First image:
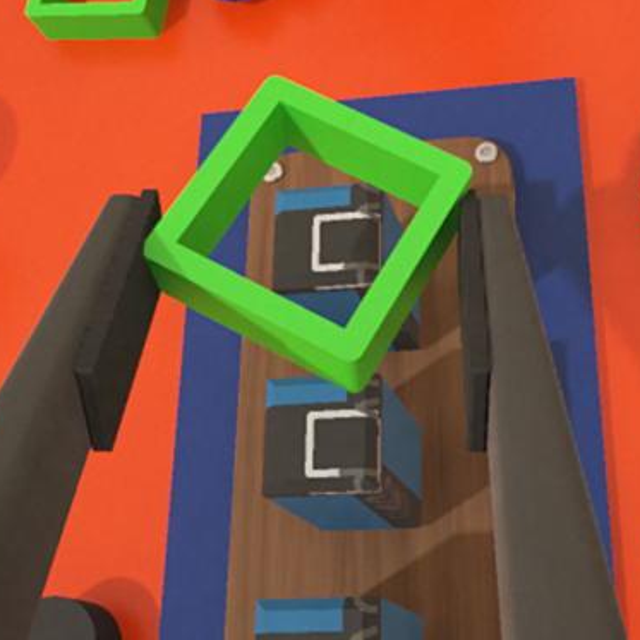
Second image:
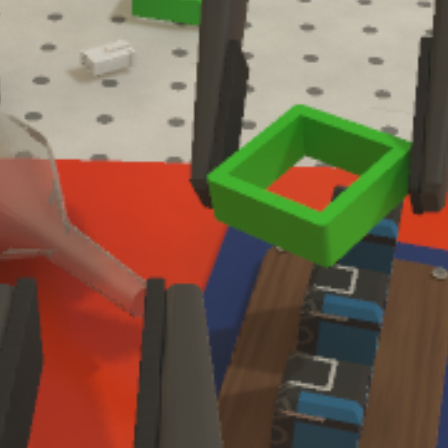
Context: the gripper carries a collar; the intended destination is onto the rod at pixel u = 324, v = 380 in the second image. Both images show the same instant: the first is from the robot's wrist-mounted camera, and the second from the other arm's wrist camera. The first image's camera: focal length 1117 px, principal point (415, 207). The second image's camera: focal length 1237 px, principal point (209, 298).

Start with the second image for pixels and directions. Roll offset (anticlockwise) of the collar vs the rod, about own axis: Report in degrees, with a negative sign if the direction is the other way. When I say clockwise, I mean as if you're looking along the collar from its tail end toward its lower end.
-28.6
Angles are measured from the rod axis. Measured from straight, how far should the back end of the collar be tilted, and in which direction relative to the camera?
4.1°, away from the camera
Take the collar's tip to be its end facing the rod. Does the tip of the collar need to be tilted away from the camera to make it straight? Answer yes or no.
no
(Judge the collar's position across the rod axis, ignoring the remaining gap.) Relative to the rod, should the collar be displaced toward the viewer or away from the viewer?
Toward the viewer
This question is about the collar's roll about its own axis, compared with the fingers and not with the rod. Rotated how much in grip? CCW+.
-28.6°
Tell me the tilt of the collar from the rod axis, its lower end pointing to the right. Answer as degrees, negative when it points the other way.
10.7
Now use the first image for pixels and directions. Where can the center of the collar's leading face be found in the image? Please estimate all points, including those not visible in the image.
(316, 248)
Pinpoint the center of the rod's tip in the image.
(323, 231)
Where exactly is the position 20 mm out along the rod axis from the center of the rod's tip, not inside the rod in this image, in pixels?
(293, 184)
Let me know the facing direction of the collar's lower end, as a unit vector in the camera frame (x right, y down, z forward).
[0.00, 0.49, 0.87]
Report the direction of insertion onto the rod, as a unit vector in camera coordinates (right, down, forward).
[0.18, 0.41, 0.90]
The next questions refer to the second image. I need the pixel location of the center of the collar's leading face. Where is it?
(315, 202)
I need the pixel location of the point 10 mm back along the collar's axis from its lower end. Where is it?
(310, 167)
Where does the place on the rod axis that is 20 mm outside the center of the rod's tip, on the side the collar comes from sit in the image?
(333, 316)
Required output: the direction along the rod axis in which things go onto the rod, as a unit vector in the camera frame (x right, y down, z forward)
[-0.04, 0.77, 0.64]
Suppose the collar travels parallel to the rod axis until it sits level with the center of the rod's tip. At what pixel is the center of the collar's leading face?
(300, 323)
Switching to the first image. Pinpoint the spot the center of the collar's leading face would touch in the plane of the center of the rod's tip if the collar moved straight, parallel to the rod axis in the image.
(370, 325)
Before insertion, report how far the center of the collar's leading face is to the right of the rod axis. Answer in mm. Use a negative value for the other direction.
9.1
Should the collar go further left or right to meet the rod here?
left
